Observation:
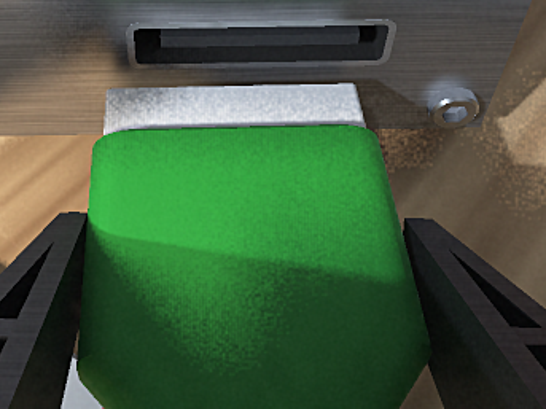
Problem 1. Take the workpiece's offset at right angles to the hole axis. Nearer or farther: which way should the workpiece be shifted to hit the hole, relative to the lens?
Nearer
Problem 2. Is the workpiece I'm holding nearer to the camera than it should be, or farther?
It's farther than it should be.
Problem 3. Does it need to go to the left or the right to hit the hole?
right
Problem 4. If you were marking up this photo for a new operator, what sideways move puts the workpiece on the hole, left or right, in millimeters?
Right, 4.5 mm
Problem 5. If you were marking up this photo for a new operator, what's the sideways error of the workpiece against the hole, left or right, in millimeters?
Left, 4.5 mm
